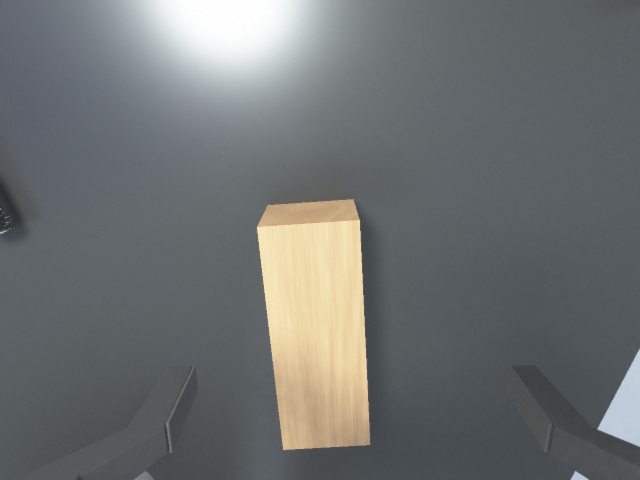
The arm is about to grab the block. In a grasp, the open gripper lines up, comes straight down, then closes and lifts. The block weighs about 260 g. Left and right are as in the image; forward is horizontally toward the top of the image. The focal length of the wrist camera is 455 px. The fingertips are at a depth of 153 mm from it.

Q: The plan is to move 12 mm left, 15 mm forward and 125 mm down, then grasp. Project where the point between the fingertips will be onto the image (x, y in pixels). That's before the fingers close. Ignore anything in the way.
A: [318, 230]

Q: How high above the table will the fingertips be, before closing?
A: 31 mm

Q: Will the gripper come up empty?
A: No.
